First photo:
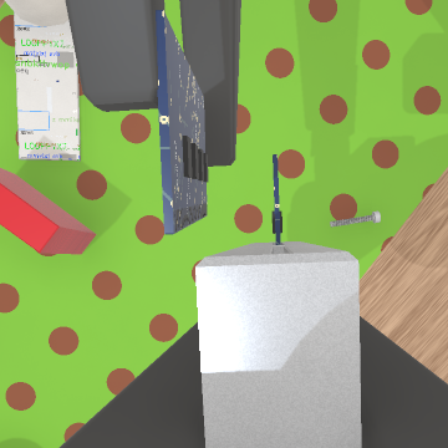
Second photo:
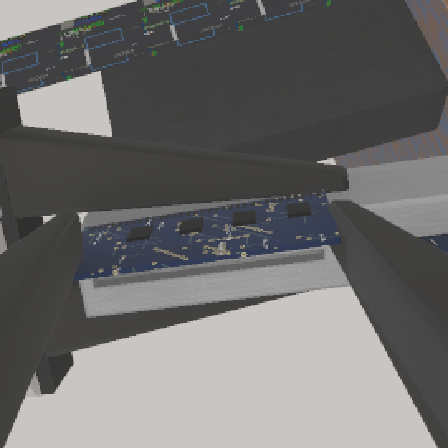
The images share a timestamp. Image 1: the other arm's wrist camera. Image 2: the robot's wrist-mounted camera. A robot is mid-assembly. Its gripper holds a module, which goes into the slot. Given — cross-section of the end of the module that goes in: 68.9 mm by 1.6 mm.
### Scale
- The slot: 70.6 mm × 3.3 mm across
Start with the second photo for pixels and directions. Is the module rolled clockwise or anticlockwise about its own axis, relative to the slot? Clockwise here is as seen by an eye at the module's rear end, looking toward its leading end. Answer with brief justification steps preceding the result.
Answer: Across its leading end, its midline runs from (90, 228) to (319, 193)
Matched to the slot, that would run from (89, 223) to (320, 199)
So it's rolled about 3° anticlockwise
Final answer: anticlockwise
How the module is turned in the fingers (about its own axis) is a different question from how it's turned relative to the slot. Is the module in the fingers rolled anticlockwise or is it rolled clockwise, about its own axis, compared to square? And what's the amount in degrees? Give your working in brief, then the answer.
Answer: Across its leading end, its midline runs from (90, 228) to (319, 193)
Square in the fingers, that would run from (87, 213) to (320, 209)
So it's rolled about 8° anticlockwise
Final answer: anticlockwise, 8°
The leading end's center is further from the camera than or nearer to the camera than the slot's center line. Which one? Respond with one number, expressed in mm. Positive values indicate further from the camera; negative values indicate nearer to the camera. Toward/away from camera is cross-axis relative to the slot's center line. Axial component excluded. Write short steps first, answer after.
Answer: The second photo: leading end at (201, 211), slot at (207, 269)
The first photo: leading end at (192, 222), slot at (279, 248)
Let g be the gap along the axis, d the offset away from the second photo's camera, and s the offset to the right in the second photo
s ≈ -0.9 mm
In the second photo it looks -16.3 mm out along the axis: 0.38 g + 0.92 d + 0.01 s = -16.3
In the first photo it looks 6.9 mm out along the axis: 1.0 g + 0.02 s = 6.9
Solving: g = 6.9 mm, d = -20.6 mm
Final answer: -20.6
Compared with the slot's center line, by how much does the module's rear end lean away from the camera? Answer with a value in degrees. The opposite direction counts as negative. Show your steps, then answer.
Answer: Leading end at (201, 211)
30 mm back along its center line: (192, 254)
If it were straight, that would be at (203, 248)
The difference has a component of 5.2 px further from the camera
At about 3.9 px/mm, that's 5.2 / 3.9 = 1.3 mm
Its rear end leans asin(1.3 / 30) = 2° that way, so its leading end points nearer to the camera
Final answer: 2
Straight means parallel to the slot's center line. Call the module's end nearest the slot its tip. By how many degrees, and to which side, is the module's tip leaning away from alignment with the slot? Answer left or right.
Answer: 5 degrees, right
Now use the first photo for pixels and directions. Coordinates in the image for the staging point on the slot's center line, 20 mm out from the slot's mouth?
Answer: (276, 161)
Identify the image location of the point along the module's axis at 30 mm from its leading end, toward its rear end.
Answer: (187, 87)
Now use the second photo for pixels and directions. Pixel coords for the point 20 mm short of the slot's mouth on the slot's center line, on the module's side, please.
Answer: (208, 297)
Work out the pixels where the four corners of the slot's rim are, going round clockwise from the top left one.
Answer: (91, 278), (323, 249), (324, 259), (93, 288)
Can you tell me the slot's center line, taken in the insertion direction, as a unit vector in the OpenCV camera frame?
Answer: [0.02, -0.29, 0.96]
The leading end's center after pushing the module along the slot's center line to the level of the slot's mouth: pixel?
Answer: (201, 204)
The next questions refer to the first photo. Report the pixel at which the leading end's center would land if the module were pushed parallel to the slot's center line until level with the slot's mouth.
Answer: (193, 251)
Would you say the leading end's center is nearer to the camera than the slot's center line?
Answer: no
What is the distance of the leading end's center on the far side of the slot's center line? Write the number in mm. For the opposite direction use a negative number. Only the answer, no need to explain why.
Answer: 2.7
